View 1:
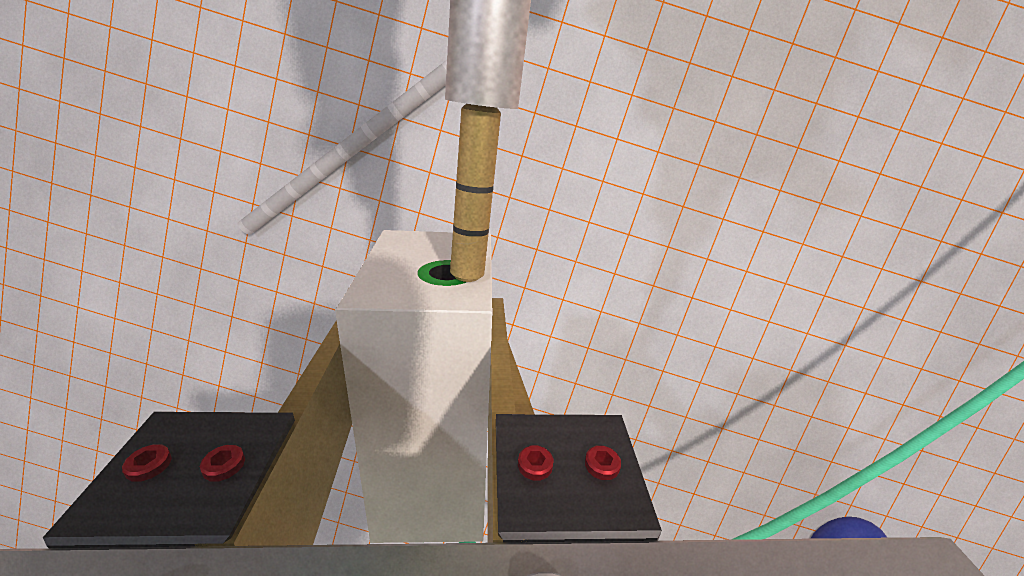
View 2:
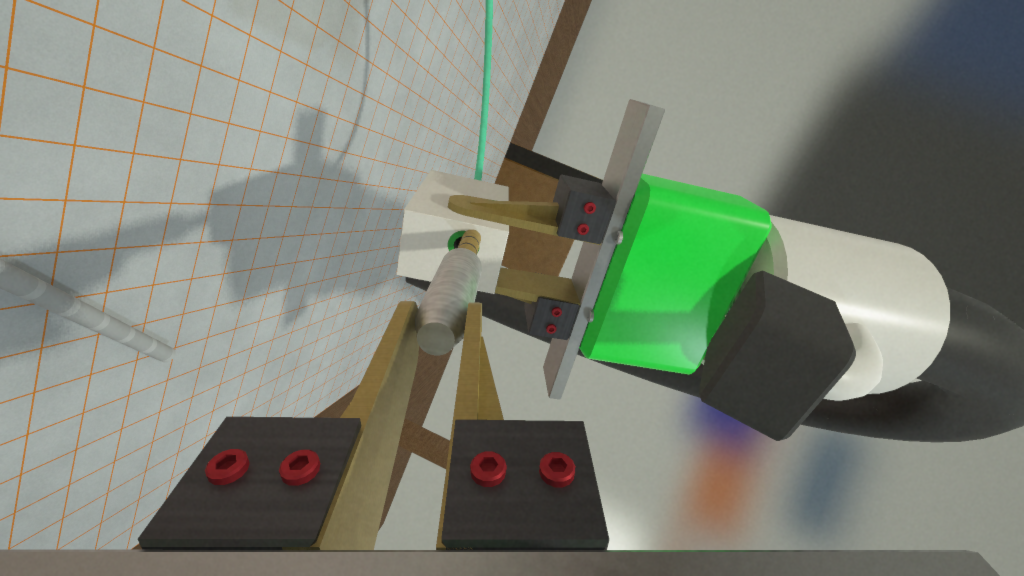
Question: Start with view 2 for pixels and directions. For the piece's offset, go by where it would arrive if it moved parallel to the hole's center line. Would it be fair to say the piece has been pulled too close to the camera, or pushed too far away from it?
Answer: pulled
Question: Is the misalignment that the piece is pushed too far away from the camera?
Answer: No
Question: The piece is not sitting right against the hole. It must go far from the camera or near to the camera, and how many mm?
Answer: Far from the camera, by 4 mm.
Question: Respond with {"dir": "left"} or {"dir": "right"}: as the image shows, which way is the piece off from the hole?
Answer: {"dir": "right"}
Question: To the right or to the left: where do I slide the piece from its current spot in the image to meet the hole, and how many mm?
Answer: To the left, 2 mm
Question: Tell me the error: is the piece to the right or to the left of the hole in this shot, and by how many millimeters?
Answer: To the right, 2 millimeters
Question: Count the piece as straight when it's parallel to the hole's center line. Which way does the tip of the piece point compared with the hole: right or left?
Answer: Right
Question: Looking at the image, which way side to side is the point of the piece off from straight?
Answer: Right
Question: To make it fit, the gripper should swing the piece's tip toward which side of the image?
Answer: Left
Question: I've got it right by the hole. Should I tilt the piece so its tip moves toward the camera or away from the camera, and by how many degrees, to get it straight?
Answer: Tip toward the camera, 4°
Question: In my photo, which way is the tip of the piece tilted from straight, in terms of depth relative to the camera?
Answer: Away from the camera
